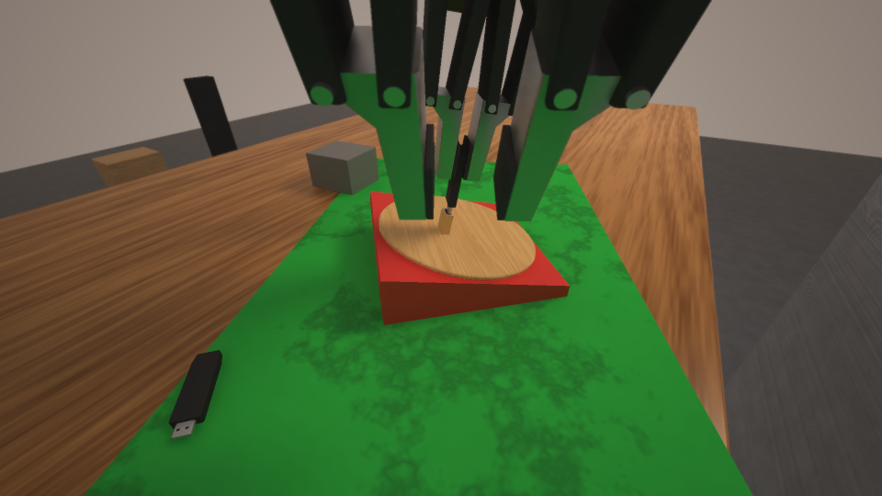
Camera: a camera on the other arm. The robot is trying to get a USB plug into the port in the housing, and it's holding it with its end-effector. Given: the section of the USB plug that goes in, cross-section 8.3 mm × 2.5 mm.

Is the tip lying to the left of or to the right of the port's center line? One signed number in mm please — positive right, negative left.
1
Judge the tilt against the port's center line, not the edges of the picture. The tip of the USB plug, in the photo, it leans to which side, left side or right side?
right
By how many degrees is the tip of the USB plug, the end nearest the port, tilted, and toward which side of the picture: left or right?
2° to the right
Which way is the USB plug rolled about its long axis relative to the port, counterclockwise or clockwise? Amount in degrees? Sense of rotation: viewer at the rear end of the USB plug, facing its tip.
Can't tell exactly from this view: somewhere between 12° clockwise and 29° counterclockwise. I'd look again from closer, or from another side.
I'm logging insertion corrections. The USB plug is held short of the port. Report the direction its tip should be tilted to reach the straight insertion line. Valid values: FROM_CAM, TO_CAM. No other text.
TO_CAM
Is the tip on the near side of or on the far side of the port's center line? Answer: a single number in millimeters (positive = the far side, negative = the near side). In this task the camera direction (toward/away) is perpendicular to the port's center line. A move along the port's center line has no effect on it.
0
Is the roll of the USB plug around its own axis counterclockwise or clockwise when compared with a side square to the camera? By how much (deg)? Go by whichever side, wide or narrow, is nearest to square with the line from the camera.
Can't tell exactly from this view: somewhere between 0° and 41° counterclockwise. I'd look again from closer, or from another side.
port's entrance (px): (447, 211)
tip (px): (448, 211)
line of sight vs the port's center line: 66°
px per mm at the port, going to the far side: 0.6
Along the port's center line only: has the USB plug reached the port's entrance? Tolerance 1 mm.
yes
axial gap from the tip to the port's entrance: 1 mm
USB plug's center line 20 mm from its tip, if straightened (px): (455, 185)
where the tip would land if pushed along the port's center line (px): (448, 212)
